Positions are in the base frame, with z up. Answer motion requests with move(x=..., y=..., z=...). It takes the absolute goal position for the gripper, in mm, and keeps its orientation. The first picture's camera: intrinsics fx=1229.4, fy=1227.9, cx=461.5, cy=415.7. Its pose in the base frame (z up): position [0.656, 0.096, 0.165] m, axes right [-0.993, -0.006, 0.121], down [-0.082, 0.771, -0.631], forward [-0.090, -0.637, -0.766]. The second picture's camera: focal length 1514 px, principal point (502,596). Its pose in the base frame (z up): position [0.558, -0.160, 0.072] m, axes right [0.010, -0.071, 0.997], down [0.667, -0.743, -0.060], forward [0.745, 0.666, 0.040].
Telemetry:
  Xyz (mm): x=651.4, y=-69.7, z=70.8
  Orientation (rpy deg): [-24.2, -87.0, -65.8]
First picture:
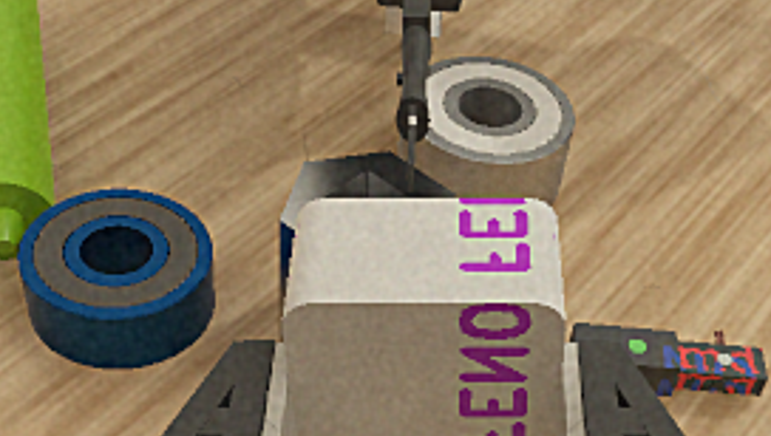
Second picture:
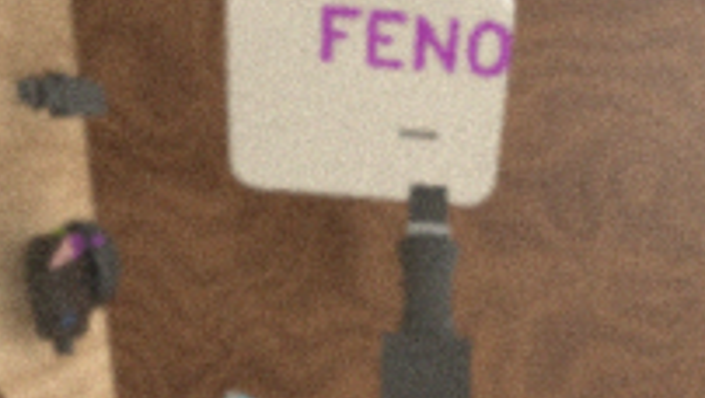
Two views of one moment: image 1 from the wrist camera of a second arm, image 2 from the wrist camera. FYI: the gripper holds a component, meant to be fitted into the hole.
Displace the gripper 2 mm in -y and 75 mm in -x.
move(x=576.4, y=-71.7, z=70.8)

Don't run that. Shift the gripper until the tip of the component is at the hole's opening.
move(x=653.5, y=-55.4, z=70.0)
